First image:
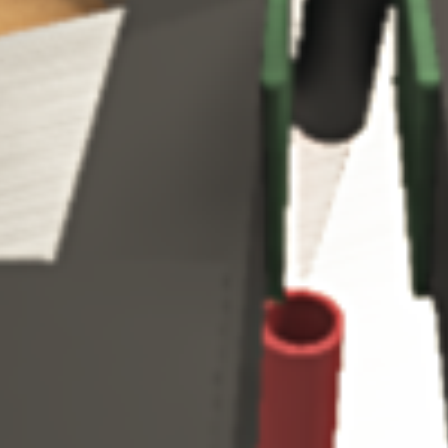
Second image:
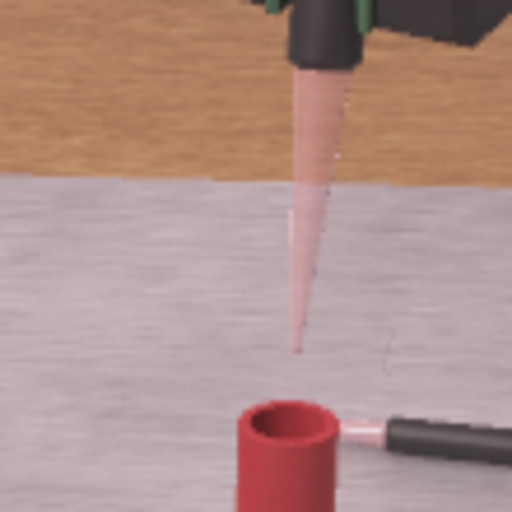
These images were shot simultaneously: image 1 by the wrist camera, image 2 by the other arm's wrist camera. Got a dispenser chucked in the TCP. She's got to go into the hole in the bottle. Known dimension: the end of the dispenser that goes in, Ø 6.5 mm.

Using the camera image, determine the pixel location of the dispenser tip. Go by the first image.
[302, 279]
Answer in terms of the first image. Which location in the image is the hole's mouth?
[300, 319]
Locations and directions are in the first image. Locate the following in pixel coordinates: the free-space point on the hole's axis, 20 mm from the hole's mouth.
[305, 205]
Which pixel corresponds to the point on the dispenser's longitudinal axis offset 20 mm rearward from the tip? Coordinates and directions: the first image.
[317, 187]
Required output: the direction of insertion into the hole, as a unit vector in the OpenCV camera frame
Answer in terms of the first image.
[-0.04, 0.83, 0.56]
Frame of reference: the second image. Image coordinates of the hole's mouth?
[288, 422]
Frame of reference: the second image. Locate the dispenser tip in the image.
[295, 352]
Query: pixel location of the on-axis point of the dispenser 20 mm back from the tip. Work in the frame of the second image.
[312, 181]
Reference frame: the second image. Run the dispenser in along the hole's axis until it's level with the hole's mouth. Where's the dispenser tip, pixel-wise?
[293, 418]
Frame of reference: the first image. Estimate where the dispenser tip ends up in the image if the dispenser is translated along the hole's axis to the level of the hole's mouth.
[300, 326]
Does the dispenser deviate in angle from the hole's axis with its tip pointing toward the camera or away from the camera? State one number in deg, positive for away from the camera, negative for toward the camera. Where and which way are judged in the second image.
-13.3
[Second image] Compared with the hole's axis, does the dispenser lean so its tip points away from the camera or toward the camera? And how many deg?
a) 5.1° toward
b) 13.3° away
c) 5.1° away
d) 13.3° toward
d
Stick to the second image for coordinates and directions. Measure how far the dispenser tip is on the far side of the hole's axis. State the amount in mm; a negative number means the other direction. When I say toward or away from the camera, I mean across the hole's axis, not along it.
1.1
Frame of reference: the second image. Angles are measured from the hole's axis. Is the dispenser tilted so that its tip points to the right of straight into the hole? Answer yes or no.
no
